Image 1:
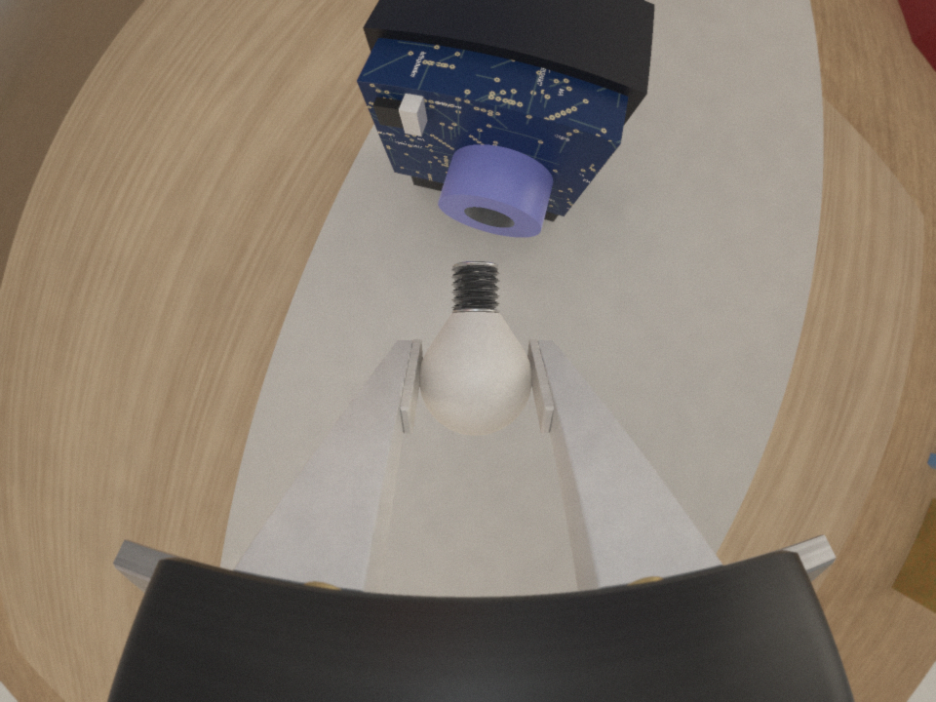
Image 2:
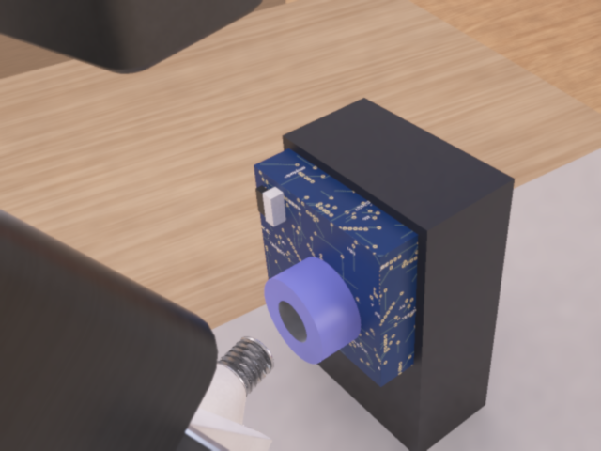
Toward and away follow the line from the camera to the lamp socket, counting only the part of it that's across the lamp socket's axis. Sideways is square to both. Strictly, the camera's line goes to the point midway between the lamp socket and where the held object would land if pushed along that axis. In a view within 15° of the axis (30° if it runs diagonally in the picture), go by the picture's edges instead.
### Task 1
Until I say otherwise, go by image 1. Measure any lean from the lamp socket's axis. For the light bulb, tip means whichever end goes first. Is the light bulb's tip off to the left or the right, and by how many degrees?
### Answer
The left, 15°
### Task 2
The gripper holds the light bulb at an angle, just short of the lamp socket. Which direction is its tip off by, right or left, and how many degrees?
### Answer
Left, 15 degrees
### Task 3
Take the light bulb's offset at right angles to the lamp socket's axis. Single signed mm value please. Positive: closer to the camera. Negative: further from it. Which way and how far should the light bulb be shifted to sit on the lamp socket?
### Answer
3.8
